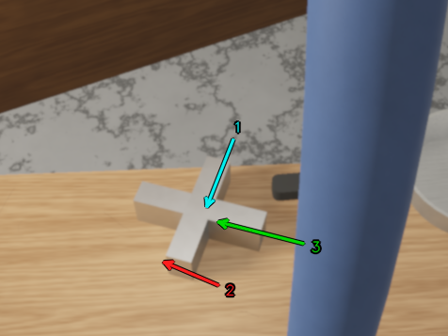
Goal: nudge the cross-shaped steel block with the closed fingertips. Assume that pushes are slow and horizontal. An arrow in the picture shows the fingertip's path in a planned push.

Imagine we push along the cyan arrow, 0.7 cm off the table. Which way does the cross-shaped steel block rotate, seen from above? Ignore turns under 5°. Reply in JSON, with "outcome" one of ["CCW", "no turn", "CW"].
{"outcome": "no turn"}
